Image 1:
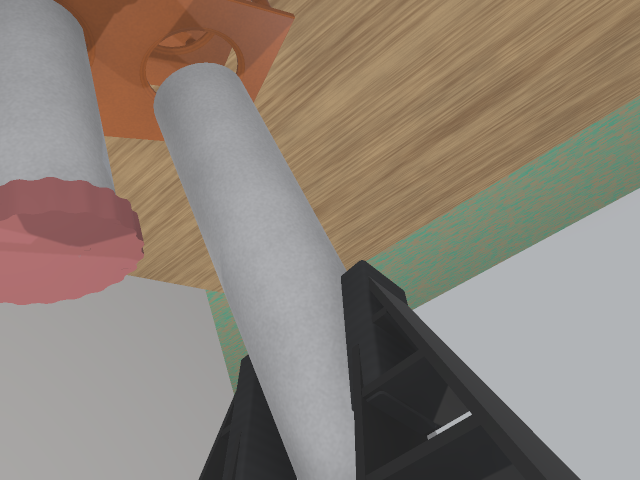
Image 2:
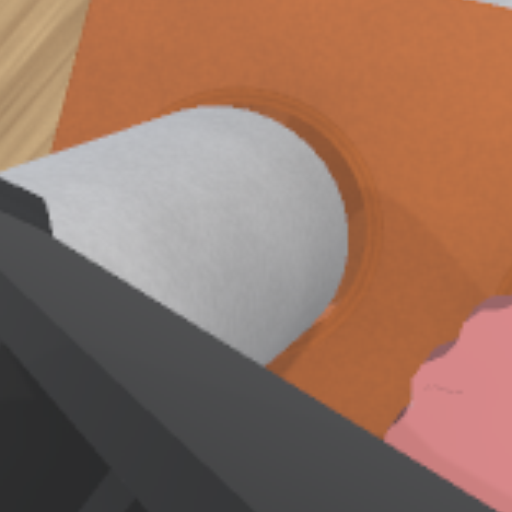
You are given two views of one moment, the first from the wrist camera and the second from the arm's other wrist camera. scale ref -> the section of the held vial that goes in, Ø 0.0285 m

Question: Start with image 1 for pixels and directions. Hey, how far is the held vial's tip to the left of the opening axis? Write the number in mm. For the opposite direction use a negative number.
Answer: 1
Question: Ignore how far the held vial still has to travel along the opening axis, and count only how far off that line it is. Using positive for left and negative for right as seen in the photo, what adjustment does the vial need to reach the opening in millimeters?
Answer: -1 mm
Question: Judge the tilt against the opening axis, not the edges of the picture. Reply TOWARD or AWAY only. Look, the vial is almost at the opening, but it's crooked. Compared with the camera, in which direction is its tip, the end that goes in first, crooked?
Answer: AWAY
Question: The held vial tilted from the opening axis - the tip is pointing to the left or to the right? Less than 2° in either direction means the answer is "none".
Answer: Left
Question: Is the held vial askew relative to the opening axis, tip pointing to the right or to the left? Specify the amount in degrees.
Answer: 5° left
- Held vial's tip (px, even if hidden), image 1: [200, 101]
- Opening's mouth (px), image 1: [194, 73]
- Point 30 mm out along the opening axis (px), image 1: [218, 143]
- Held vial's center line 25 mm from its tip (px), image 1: [226, 157]
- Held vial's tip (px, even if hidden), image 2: [219, 231]
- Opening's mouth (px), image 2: [235, 227]
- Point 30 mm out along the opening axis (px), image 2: [166, 256]
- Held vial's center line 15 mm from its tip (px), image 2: [174, 257]
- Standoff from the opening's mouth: 12 mm
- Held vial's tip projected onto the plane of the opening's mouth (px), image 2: [243, 221]
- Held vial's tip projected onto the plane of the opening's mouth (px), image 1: [191, 75]
